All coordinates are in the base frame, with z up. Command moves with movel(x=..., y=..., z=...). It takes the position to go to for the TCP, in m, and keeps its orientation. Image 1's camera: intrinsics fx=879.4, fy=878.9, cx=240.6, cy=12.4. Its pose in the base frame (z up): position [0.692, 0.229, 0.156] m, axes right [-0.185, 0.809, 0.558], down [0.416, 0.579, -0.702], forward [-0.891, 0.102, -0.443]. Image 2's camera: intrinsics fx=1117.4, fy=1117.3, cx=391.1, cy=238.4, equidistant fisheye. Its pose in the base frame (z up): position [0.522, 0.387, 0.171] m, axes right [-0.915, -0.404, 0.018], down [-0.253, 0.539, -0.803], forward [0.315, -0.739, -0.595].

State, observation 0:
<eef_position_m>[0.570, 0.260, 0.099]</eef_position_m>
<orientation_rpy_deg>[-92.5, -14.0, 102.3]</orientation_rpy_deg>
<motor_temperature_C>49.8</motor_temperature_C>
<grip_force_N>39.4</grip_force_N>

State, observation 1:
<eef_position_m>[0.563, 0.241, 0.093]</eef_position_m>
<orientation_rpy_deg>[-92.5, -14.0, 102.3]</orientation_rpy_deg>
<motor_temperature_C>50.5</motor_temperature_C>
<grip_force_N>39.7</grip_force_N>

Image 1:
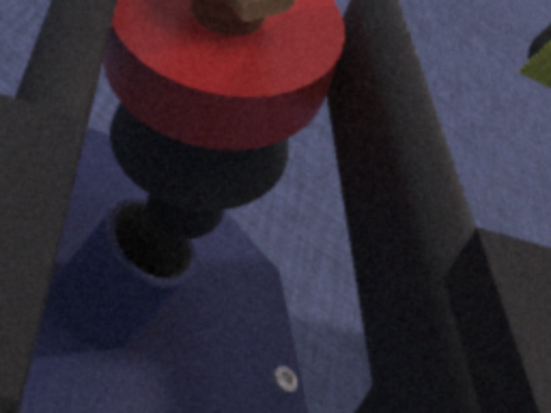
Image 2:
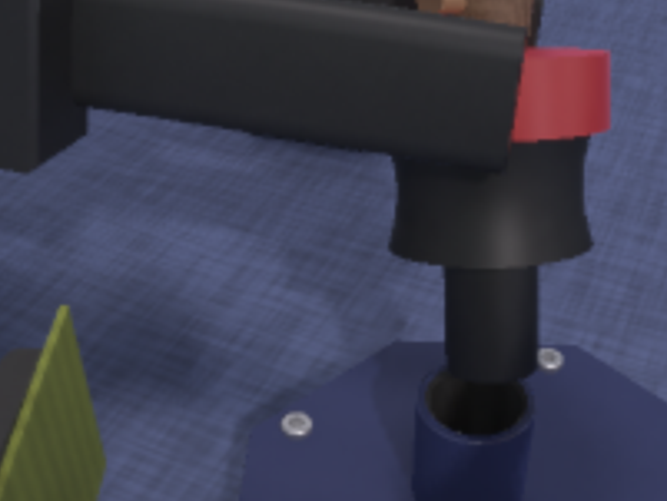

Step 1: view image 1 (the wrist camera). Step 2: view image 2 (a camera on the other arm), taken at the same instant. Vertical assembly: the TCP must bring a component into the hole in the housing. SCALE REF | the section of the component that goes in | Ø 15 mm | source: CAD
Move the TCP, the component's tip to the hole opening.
movel(x=0.565, y=0.240, z=0.084)
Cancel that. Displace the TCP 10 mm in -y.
movel(x=0.563, y=0.231, z=0.093)
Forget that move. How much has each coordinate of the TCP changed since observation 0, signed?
[-0.007, -0.019, -0.006]
